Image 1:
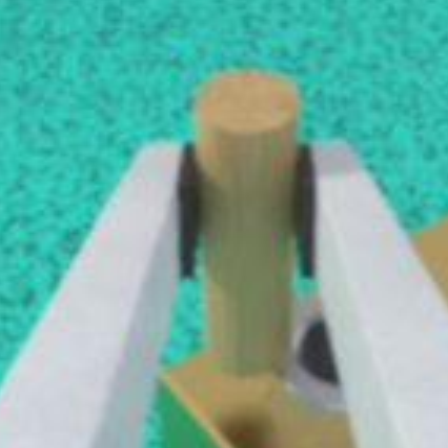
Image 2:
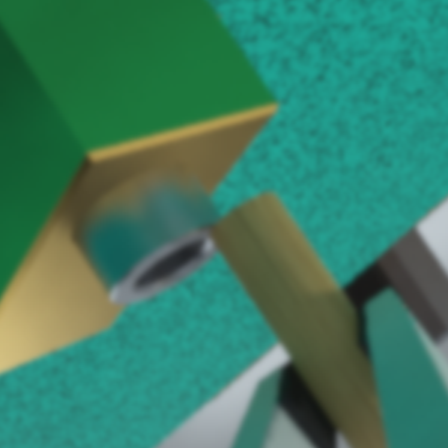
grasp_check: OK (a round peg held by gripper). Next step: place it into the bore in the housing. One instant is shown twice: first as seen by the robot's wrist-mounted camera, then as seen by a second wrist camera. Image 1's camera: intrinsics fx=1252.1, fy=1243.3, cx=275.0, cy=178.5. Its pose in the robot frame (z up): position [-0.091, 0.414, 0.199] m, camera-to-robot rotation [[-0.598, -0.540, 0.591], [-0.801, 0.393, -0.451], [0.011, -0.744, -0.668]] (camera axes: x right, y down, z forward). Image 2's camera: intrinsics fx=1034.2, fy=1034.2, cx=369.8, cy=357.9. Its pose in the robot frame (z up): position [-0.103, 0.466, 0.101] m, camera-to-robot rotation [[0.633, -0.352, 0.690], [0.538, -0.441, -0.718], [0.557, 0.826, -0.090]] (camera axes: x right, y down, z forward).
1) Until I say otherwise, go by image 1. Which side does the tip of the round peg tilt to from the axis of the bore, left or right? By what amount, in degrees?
0 deg

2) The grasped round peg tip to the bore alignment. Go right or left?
Right

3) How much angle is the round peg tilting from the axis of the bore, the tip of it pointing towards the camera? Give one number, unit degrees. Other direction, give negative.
0

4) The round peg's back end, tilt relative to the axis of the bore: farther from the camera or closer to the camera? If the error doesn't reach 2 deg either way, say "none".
none
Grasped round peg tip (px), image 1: (247, 344)
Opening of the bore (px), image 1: (344, 346)
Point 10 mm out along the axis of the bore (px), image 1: (348, 301)
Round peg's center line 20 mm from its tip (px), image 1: (247, 250)
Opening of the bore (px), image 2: (173, 266)
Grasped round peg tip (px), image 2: (242, 216)
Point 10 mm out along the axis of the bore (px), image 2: (205, 315)
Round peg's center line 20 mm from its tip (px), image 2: (309, 315)
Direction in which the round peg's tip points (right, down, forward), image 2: [-0.56, -0.83, 0.09]
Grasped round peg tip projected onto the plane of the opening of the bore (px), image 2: (242, 215)
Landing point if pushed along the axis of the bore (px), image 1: (247, 344)

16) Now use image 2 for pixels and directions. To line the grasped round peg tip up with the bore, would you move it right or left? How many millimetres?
14.2 mm left

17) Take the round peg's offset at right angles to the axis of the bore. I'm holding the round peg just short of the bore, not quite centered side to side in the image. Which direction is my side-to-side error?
Rightward.
